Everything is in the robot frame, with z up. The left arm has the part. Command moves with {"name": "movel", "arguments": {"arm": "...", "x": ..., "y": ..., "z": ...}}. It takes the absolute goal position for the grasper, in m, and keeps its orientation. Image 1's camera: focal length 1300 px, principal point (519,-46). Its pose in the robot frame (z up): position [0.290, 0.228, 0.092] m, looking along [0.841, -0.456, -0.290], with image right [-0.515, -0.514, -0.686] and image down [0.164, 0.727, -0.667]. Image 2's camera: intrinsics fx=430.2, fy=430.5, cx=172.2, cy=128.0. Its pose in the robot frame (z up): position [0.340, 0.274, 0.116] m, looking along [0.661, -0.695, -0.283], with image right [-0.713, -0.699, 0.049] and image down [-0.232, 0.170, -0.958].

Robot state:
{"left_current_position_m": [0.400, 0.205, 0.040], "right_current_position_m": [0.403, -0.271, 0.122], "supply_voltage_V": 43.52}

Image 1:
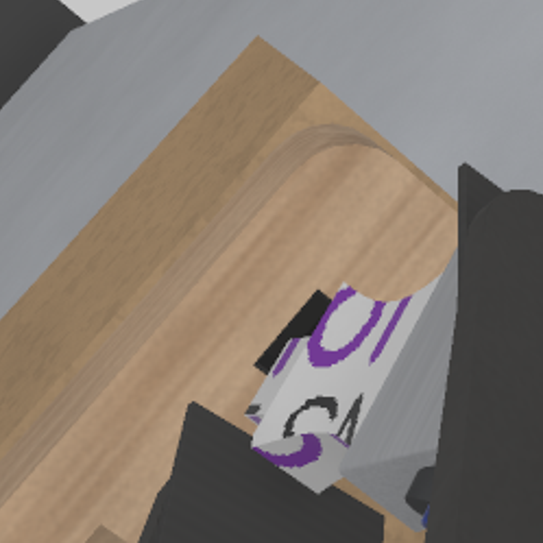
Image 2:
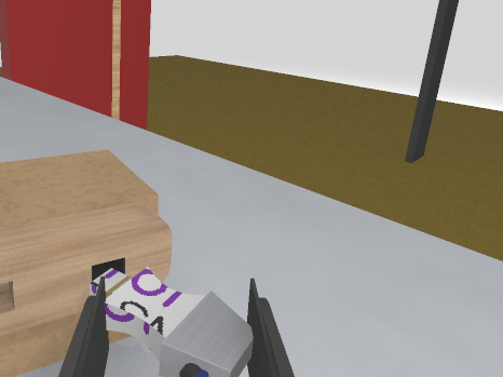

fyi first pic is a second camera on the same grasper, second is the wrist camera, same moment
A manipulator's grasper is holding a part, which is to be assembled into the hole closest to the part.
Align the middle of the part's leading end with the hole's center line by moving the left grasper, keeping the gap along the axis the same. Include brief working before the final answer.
Now at [0.400, 0.205, 0.040]
Move by [-0.001, -0.004, -0.001]
x: 0.400 - 0.001 = 0.399
y: 0.205 - 0.004 = 0.201
z: 0.040 - 0.001 = 0.039
=> {"name": "movel", "arguments": {"arm": "left", "x": 0.399, "y": 0.201, "z": 0.039}}
